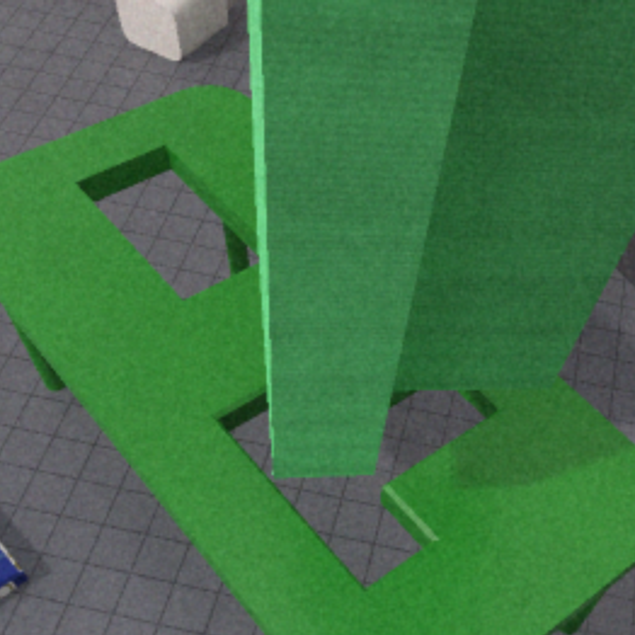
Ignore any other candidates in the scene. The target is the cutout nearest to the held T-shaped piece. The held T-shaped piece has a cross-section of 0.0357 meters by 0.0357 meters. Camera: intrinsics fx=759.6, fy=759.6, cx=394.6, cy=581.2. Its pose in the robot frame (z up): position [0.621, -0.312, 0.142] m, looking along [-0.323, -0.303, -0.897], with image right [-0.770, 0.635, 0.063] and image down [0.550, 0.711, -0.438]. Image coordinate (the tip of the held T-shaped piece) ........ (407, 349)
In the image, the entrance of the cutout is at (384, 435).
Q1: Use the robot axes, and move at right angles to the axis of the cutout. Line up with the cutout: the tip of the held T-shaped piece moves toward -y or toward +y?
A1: -y

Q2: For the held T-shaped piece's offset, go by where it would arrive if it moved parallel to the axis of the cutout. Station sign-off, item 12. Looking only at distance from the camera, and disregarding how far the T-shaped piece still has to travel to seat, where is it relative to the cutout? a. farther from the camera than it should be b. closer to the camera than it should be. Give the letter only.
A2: b

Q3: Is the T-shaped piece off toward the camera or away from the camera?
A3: toward the camera

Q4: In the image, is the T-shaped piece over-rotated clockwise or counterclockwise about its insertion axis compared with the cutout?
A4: clockwise

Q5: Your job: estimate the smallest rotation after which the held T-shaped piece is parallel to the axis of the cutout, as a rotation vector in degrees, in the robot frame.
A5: [6, 0, 0]

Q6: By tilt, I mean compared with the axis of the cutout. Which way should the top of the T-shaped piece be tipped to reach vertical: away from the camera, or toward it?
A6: away

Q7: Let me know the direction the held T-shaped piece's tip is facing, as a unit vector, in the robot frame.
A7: [0.01, -0.10, -0.99]

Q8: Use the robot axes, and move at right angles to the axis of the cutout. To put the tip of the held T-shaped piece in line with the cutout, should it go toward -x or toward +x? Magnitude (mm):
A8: 0.0 mm

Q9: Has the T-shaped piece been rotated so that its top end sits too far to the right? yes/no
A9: yes

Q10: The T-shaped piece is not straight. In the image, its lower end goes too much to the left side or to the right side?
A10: left

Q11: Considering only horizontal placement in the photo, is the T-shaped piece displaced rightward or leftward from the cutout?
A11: It's displaced rightward.

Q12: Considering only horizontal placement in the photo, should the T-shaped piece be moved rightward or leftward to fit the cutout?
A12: It should be moved leftward.

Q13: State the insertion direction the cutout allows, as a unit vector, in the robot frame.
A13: [0.00, 0.00, -1.00]

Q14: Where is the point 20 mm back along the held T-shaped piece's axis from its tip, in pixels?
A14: (436, 223)

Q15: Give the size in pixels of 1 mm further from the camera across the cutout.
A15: 5.3

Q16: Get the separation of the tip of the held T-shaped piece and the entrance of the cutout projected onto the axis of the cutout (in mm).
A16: 21.1

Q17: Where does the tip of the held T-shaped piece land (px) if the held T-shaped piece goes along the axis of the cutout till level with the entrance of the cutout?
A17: (396, 448)
